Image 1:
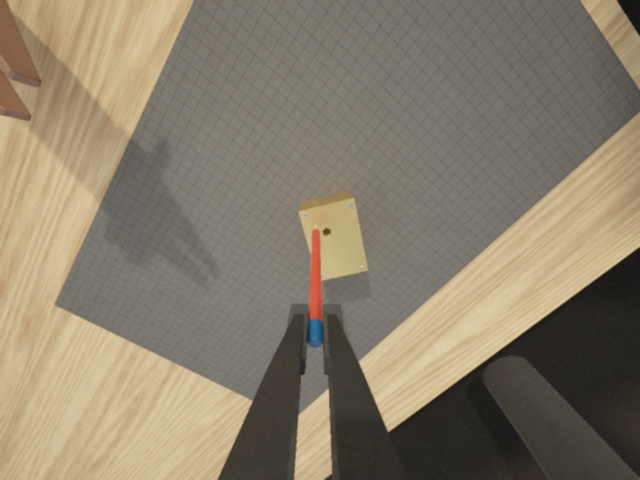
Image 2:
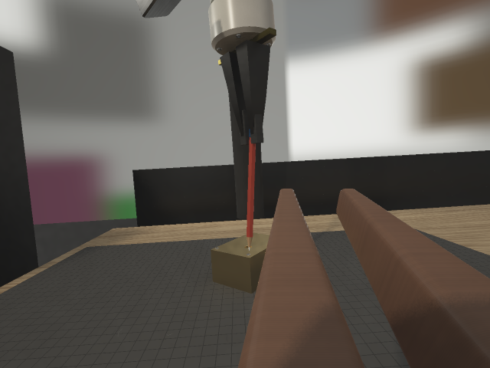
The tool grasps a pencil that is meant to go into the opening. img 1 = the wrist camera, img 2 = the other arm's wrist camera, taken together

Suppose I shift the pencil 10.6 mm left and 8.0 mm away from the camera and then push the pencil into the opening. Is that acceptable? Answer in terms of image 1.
No. That move goes the wrong way. Swing the pencil's back end 7° towards the camera, pivoting on its leading end. Shift the pencil 10.6 mm right and 8.0 mm away from the camera. Then push it straight in.
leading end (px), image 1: (315, 225)
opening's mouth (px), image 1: (326, 232)
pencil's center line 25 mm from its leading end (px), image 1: (315, 236)
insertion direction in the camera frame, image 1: [-0.01, -0.37, 0.93]
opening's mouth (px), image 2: (247, 246)
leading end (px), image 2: (249, 250)
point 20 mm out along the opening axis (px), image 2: (247, 230)
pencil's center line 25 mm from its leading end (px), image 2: (249, 228)
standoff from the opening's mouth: 0.2 mm
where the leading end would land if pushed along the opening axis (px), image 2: (249, 250)
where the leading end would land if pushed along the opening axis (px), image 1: (315, 225)
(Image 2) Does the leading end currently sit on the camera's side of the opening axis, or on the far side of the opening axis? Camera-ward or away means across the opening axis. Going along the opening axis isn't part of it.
camera's side
